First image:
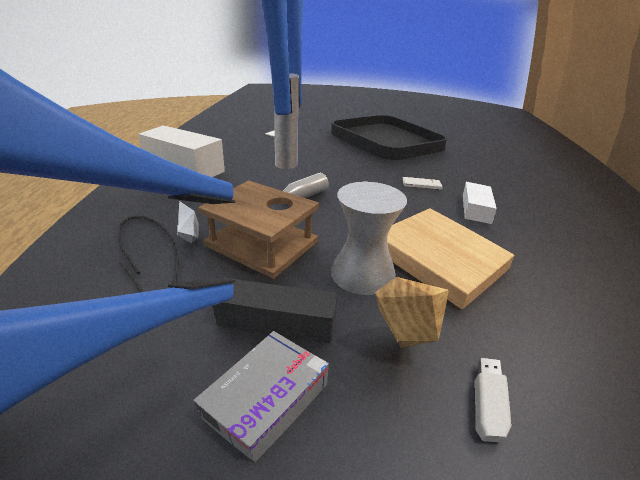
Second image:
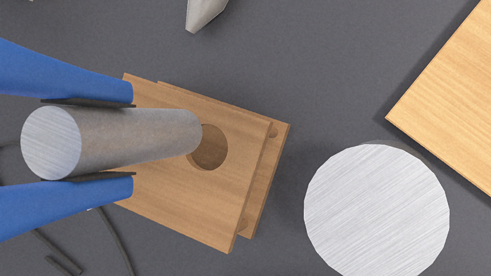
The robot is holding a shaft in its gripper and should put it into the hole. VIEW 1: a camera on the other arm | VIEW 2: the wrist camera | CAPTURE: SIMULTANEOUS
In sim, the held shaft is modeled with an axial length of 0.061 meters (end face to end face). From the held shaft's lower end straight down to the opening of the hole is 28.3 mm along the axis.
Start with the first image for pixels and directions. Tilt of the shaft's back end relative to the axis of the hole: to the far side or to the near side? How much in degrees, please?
3 degrees to the near side

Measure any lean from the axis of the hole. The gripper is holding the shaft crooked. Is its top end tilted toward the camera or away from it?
toward

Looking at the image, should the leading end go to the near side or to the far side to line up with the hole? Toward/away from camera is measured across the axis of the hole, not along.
Near side

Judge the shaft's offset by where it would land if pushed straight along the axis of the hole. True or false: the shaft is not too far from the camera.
False
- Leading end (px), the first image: (286, 164)
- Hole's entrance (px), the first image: (279, 203)
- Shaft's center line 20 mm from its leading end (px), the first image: (286, 136)
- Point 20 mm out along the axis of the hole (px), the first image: (278, 177)
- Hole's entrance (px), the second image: (205, 147)
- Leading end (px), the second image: (181, 132)
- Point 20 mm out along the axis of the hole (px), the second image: (182, 148)
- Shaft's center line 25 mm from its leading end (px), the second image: (141, 135)
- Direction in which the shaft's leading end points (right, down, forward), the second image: [0.31, -0.05, 0.95]
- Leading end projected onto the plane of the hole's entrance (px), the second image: (214, 133)
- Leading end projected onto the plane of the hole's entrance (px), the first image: (287, 200)
